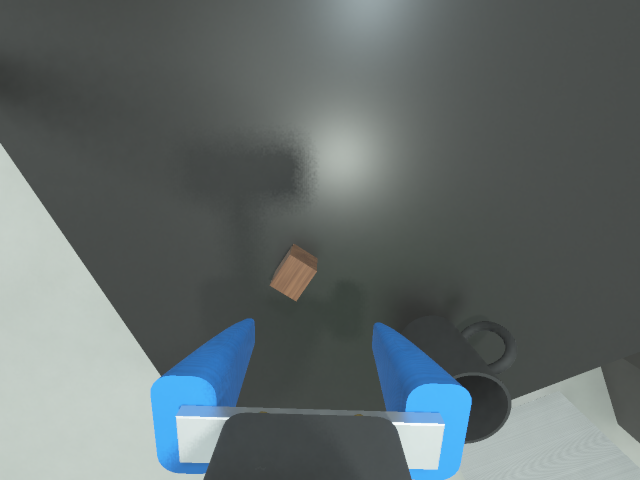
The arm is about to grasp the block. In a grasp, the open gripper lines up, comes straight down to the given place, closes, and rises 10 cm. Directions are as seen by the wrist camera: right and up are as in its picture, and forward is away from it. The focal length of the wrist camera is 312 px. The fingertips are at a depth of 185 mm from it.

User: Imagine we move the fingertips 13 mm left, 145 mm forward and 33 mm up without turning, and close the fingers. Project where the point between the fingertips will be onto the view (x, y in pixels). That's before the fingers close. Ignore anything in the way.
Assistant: (304, 261)

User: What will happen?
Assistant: It's held firmly, and lifts cleanly.

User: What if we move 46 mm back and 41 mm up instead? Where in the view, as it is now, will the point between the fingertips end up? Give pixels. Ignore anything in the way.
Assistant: (311, 272)

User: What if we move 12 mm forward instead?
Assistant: (314, 327)

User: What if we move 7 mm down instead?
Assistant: (314, 345)

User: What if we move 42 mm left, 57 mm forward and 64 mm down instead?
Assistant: (261, 394)
